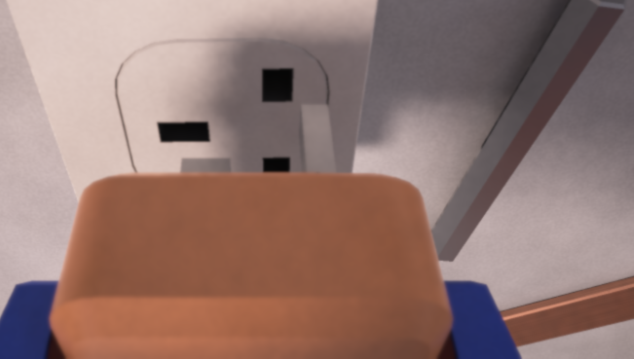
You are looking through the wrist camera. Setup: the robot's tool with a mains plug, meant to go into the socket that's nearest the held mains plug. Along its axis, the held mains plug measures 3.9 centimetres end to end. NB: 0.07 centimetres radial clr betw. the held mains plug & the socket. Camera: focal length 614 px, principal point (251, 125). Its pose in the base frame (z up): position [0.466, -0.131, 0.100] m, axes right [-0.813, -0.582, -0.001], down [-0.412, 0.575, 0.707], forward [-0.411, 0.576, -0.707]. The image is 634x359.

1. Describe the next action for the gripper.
Move the mains plug 4.8 mm to the left and 2.8 mm further from the camera. Then slide it straight in.
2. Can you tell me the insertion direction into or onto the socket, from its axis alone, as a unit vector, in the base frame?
[0.00, 0.00, -1.00]
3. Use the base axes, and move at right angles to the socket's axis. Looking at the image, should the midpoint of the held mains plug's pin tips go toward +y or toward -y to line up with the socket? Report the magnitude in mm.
5.0 mm +y
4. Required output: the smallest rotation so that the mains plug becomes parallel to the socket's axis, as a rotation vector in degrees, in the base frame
[0, 0, 0]
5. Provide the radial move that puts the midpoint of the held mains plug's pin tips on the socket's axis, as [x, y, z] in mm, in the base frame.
[2.4, 5.0, 0.0]
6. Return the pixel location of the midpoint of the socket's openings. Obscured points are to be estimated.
(224, 131)
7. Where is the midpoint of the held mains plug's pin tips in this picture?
(251, 163)
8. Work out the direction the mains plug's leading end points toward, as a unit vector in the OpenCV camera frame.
[0.00, -0.71, 0.71]
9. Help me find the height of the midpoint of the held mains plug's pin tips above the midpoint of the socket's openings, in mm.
10.2
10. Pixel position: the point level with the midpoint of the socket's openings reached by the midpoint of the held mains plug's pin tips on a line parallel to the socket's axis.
(251, 121)
